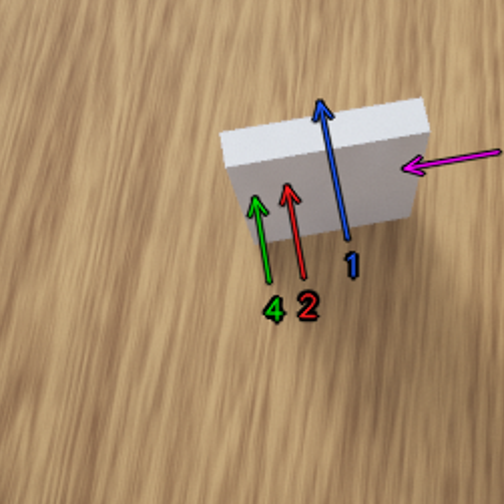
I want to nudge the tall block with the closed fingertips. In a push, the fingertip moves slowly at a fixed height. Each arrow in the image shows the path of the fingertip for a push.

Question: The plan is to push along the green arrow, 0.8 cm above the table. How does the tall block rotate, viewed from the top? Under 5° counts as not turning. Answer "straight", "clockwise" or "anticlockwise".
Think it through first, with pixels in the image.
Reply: The push goes from (269, 282) to (255, 198).
In the image, it goes mostly up.
The center of mass is at (327, 180). Projected to the push's height, it's at (329, 209).
The push's line passes left of the center of mass.
Pushing up, left of the center of mass, turns it clockwise.
Answer: clockwise
